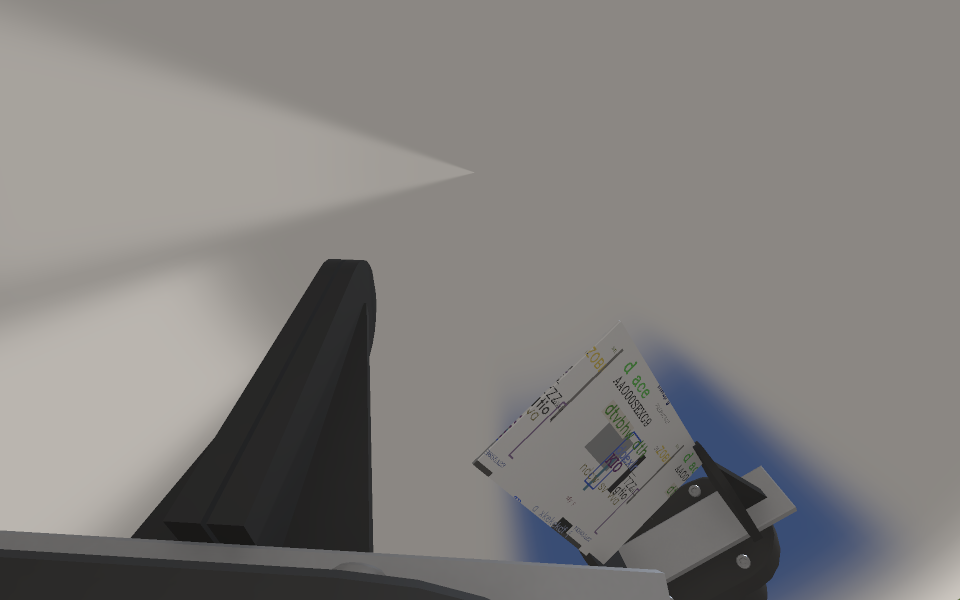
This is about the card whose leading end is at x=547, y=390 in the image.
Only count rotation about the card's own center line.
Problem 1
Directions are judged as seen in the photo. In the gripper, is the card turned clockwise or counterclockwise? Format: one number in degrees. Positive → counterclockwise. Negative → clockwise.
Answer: 15
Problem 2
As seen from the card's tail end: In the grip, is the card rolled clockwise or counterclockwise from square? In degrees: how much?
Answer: 15° clockwise
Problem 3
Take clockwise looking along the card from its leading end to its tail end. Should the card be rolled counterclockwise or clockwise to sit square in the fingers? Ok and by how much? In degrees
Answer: 15° clockwise
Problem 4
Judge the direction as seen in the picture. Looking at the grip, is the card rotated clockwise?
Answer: No
